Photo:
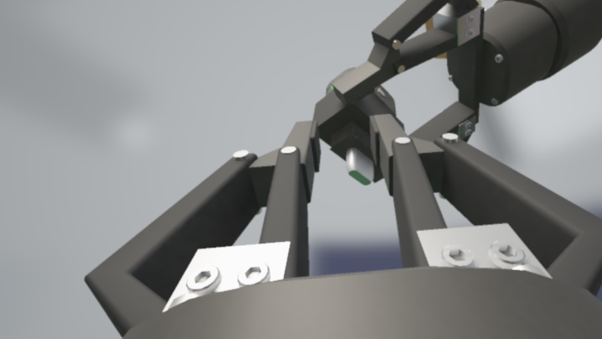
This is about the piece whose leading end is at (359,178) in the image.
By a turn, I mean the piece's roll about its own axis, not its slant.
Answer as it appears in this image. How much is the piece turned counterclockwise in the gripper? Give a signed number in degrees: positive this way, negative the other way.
27
